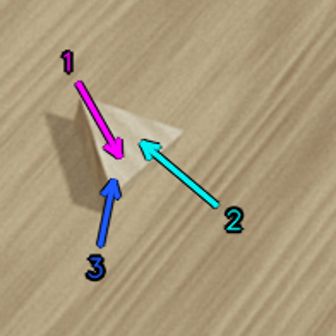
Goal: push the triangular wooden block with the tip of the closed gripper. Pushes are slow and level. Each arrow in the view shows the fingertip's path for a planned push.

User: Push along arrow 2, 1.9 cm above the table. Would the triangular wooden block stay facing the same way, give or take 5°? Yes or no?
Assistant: No
